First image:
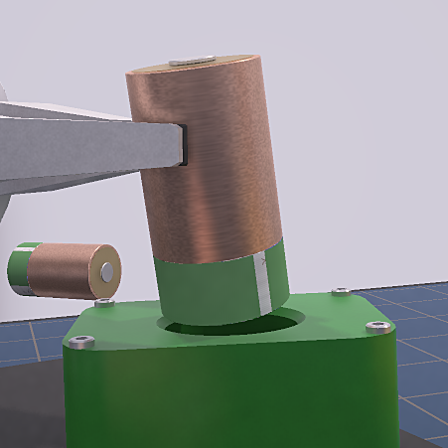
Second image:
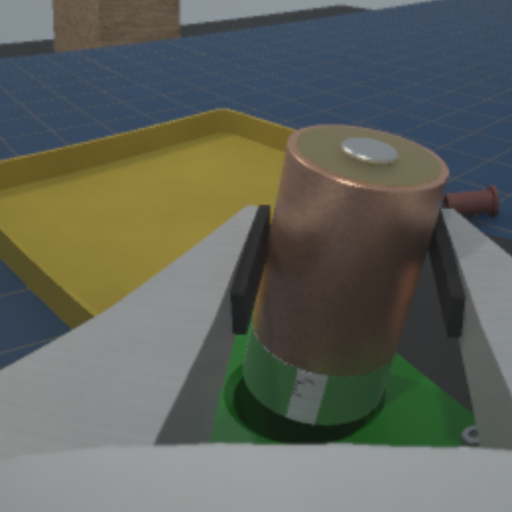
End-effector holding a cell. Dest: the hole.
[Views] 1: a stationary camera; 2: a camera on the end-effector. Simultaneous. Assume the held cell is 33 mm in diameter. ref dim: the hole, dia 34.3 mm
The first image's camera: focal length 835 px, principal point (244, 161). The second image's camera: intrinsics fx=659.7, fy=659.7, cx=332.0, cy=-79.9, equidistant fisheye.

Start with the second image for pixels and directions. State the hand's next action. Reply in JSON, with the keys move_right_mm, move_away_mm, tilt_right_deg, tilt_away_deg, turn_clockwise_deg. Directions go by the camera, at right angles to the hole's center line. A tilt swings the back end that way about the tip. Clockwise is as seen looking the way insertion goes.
{"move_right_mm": -2.0, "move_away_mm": 0.3, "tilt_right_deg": -11, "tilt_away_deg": 1, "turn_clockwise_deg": 0}
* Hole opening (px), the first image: (231, 318)
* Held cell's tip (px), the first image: (225, 301)
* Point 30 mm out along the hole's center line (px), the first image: (226, 202)
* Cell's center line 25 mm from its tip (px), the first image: (212, 206)
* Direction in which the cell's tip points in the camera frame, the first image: [0.13, 0.98, 0.18]
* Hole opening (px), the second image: (304, 391)
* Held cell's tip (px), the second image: (313, 378)
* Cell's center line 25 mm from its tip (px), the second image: (334, 298)
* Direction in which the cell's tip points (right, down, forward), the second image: [-0.19, 0.98, 0.03]
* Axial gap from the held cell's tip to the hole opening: 4.7 mm
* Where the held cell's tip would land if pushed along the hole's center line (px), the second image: (313, 392)
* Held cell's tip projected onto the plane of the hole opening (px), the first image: (226, 320)

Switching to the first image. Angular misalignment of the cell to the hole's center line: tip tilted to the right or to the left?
Right

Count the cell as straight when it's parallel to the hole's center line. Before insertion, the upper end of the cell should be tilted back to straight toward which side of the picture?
Right
